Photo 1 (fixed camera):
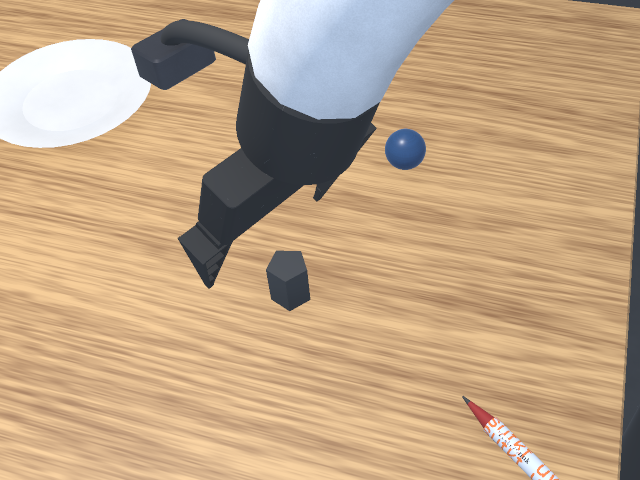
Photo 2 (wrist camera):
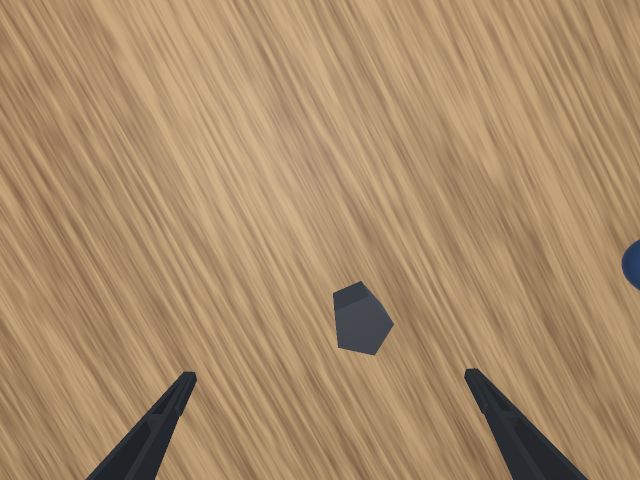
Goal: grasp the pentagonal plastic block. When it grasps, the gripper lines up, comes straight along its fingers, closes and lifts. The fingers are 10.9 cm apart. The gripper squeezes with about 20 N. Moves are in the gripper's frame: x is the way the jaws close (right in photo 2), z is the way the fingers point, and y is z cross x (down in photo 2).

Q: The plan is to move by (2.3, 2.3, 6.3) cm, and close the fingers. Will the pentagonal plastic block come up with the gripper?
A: Yes
